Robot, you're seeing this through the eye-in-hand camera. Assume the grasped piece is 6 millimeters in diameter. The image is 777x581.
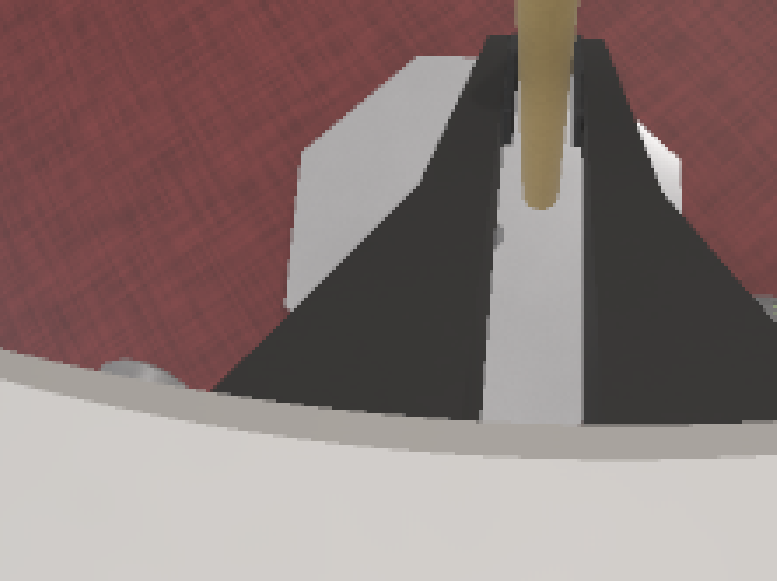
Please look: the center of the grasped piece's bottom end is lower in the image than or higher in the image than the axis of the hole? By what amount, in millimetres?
lower, 5.9 mm
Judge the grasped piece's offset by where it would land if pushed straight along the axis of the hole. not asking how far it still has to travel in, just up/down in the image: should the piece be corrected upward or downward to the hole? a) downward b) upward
b
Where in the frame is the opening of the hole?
(489, 234)
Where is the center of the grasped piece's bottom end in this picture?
(540, 192)
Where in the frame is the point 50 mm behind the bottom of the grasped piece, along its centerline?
(545, 63)
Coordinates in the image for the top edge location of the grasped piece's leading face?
(540, 175)
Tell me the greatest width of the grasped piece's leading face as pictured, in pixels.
36 px
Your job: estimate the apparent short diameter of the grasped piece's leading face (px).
34 px
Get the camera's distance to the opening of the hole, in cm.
19.5 cm
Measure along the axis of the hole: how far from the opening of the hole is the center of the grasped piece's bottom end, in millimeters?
Hard to tell when looking along the axis: probably 47 to 67 mm. A look from the side would settle it.
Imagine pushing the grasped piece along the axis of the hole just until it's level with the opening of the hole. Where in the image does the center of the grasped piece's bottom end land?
(538, 259)
